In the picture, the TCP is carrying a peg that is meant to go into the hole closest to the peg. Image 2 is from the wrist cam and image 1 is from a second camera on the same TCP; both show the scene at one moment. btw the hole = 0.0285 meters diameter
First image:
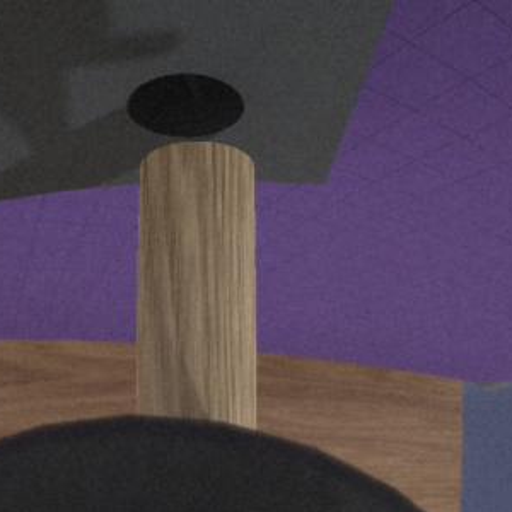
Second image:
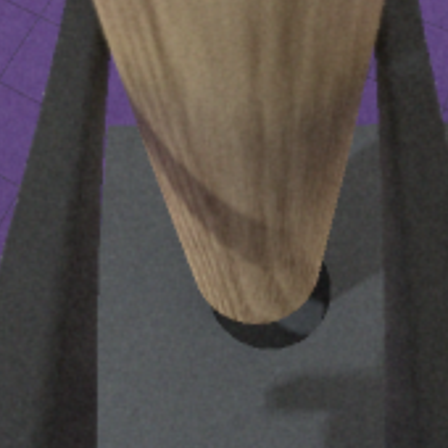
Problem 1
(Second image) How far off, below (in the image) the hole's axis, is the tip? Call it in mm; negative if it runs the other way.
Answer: -3.3

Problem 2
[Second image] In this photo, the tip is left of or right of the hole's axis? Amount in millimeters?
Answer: 3.0 mm left

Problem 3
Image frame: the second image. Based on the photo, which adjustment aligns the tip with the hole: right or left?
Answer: right

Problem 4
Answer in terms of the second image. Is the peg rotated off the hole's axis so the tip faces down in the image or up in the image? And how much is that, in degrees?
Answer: 3° down

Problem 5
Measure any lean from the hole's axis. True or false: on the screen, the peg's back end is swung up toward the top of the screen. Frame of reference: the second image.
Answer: True
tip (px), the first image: (197, 167)
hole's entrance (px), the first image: (185, 108)
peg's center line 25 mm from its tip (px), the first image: (196, 261)
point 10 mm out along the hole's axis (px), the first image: (184, 139)
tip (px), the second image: (256, 262)
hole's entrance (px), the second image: (270, 289)
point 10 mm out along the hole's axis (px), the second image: (270, 282)
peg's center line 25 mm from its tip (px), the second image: (254, 230)
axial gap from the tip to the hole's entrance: 16.6 mm
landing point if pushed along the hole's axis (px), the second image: (257, 275)
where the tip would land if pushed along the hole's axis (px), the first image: (198, 114)
